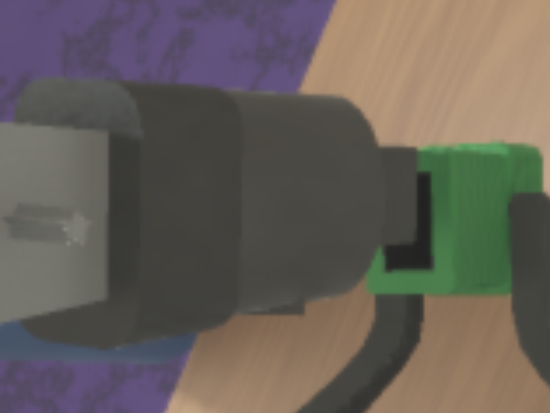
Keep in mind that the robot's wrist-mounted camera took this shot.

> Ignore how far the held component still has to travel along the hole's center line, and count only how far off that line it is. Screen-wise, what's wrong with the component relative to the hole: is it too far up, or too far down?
It's too far up on the screen.
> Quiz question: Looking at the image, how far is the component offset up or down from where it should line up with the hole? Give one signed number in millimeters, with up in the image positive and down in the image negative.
+4.1 mm
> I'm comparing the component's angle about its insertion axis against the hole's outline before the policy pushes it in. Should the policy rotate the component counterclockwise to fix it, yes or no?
Yes.
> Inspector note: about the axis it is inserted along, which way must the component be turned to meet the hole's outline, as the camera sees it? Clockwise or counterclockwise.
counterclockwise
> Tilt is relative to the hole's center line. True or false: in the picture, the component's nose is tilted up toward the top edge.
True
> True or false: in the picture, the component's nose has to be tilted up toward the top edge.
False
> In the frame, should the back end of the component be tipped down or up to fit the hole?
up
